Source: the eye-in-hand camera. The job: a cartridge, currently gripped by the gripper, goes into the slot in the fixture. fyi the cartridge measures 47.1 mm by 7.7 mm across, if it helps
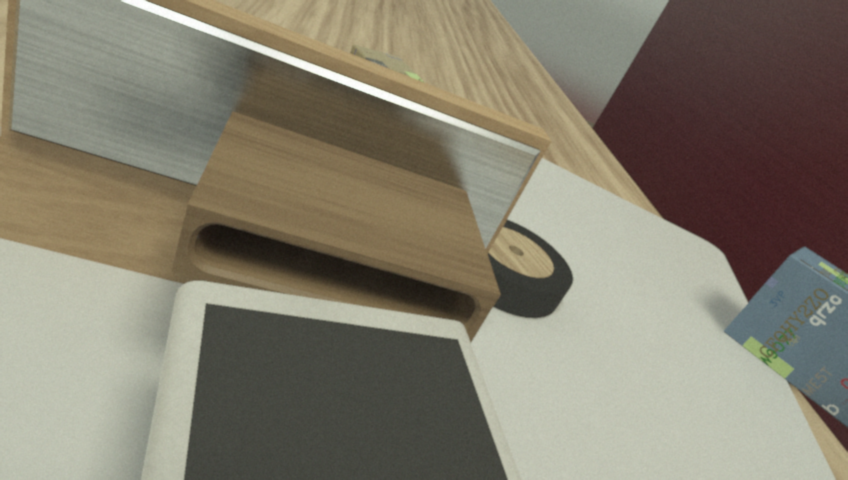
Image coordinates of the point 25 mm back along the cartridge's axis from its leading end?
(349, 453)

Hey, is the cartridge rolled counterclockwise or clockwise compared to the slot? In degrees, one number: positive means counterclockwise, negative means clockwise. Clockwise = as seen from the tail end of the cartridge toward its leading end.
1

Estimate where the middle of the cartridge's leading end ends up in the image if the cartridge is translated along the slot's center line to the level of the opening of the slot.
(333, 298)

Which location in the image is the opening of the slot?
(343, 283)

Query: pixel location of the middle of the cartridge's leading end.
(332, 318)

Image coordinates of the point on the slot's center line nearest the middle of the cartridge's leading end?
(343, 302)

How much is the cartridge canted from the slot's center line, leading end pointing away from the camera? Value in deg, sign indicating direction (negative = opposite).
-2

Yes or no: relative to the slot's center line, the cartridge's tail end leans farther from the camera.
yes

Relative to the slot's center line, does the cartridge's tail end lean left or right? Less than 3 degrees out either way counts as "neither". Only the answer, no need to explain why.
right

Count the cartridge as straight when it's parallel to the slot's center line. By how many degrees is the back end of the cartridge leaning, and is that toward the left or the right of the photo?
7°, toward the right.

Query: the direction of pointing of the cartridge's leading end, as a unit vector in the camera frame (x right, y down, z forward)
[-0.21, -0.58, 0.79]

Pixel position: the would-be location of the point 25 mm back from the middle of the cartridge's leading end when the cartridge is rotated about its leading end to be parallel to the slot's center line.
(325, 449)

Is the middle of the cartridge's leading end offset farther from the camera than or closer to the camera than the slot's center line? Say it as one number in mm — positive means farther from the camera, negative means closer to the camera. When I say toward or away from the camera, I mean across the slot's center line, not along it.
3.3

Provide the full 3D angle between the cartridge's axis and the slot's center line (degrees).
7 degrees
